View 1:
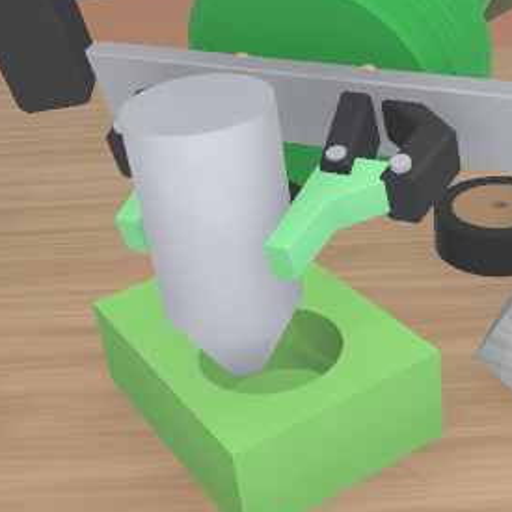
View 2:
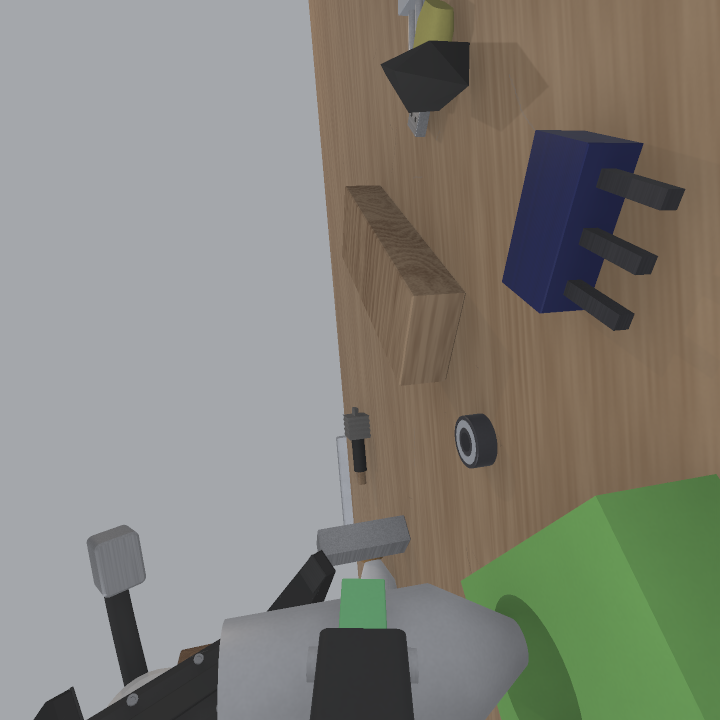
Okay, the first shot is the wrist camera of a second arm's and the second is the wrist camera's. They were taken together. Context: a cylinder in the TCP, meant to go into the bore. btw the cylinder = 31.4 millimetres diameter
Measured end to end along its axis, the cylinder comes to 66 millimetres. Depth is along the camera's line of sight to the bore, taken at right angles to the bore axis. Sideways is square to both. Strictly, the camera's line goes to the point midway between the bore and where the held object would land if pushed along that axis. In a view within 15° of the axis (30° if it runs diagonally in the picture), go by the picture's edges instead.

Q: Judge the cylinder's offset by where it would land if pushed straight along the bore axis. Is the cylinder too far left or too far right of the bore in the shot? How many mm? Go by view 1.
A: Left, 6 mm
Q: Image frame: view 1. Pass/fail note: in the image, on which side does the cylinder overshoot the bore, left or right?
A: Left
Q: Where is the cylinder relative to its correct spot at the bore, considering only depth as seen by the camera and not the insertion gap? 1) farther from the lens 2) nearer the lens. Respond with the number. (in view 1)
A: 2
